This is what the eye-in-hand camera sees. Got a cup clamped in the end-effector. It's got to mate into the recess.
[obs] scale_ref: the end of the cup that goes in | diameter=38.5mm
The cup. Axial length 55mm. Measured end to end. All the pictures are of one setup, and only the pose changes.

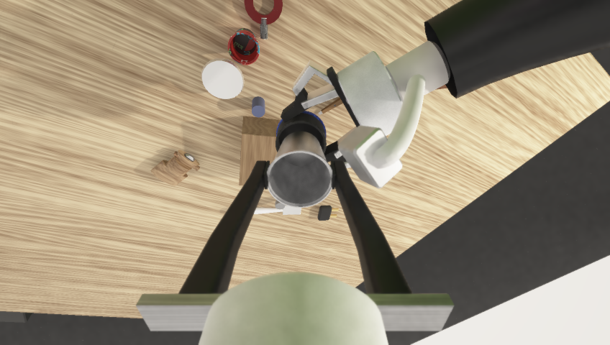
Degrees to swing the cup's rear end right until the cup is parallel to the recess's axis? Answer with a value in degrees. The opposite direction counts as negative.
0
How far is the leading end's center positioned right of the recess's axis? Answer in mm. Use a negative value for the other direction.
0
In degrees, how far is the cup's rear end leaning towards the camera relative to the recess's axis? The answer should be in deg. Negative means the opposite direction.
0
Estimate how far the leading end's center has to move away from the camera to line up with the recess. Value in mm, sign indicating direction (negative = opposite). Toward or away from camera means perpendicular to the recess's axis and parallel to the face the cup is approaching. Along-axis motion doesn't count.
0
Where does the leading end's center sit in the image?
(300, 149)
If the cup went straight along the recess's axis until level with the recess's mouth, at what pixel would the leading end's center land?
(300, 145)

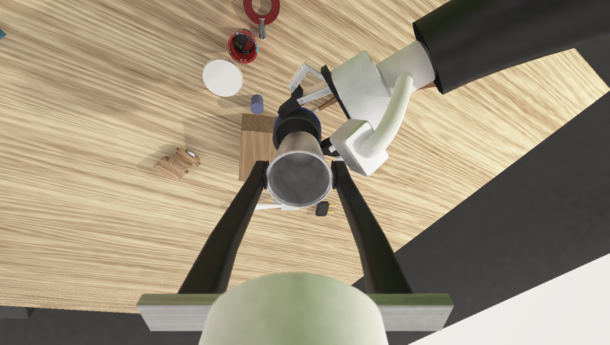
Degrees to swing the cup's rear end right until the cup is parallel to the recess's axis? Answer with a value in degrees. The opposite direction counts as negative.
0
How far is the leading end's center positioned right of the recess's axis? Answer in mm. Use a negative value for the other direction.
4
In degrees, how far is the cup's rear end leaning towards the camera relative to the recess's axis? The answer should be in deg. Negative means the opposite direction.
0
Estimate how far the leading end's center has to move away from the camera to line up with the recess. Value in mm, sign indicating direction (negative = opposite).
1
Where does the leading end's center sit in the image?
(299, 149)
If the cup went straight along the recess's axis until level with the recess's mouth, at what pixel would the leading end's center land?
(300, 138)

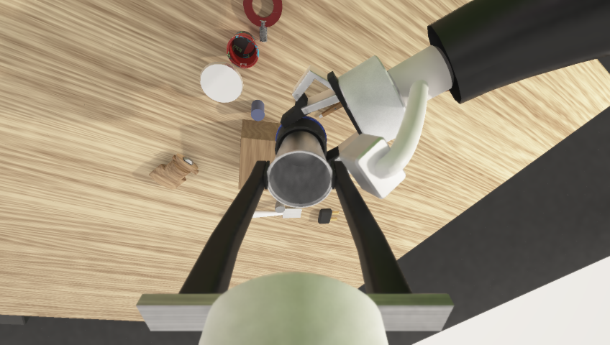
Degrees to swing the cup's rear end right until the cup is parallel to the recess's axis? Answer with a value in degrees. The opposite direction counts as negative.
0
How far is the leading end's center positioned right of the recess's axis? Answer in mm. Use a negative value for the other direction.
0
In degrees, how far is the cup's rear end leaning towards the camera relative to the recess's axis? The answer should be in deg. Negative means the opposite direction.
0
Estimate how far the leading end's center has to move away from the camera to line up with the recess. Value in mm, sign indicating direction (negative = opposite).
3
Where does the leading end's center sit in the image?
(300, 149)
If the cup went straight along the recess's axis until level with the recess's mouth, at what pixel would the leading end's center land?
(300, 148)

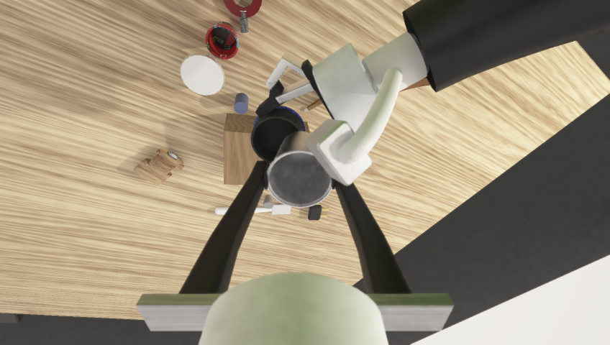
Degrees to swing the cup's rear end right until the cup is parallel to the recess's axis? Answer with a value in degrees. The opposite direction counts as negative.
0
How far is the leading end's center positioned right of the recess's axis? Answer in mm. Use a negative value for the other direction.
23
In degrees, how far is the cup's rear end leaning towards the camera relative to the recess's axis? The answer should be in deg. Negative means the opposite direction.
0
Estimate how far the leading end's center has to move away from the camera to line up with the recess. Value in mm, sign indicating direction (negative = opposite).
-4
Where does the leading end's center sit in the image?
(300, 149)
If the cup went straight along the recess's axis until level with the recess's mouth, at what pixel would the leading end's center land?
(300, 148)

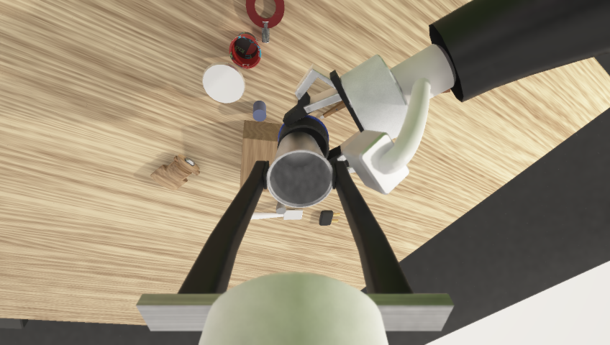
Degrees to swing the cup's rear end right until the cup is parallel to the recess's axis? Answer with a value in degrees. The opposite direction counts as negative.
-3
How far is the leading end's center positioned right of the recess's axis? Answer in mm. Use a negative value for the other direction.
-5
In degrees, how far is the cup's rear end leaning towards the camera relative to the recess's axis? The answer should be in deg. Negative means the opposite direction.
0
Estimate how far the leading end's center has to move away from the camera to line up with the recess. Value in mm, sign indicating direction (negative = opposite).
1
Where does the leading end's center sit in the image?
(298, 150)
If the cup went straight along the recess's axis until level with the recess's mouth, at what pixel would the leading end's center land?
(298, 148)

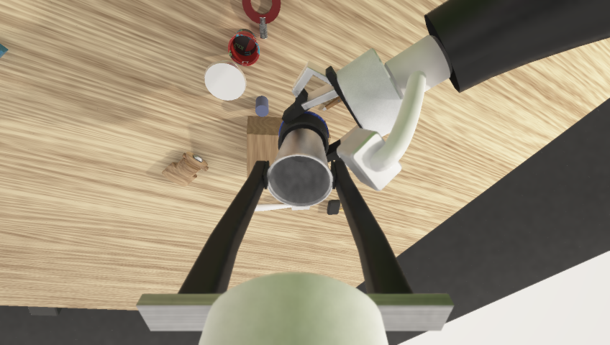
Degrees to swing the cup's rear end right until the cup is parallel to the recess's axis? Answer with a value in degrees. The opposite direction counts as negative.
2
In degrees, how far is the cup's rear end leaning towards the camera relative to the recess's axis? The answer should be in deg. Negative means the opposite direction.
-4
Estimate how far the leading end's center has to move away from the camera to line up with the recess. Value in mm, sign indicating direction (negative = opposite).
5
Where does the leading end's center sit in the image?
(303, 146)
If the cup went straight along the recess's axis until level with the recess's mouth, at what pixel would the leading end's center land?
(303, 141)

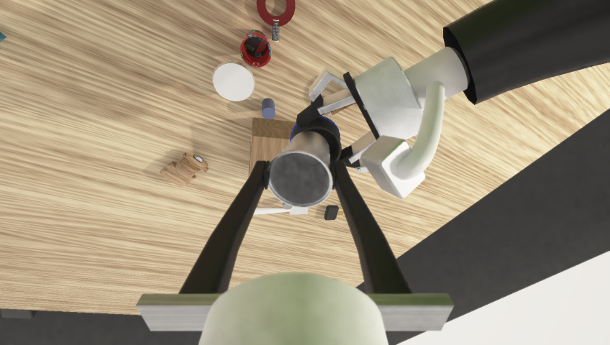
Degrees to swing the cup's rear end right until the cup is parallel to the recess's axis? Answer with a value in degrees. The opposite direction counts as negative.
10
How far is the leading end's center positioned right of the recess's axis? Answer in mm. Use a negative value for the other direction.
-6
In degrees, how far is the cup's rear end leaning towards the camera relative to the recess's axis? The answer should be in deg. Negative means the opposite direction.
1
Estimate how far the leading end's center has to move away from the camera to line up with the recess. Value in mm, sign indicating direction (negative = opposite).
5
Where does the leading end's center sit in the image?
(309, 149)
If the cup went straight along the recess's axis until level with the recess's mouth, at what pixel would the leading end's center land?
(309, 146)

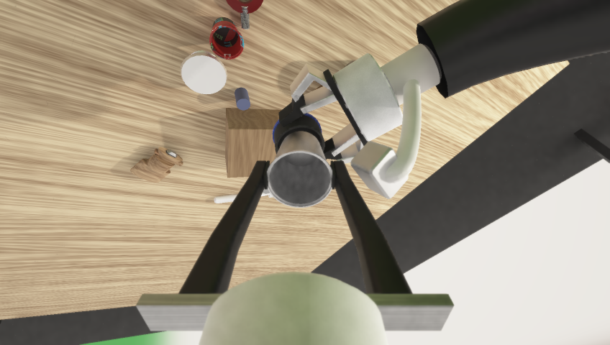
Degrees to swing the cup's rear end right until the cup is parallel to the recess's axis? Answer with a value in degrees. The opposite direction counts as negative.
7
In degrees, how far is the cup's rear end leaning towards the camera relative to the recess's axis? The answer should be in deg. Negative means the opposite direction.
9
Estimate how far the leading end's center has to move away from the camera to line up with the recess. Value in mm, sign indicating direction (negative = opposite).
7
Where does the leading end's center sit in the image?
(300, 149)
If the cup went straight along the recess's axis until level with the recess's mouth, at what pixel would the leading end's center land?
(299, 142)
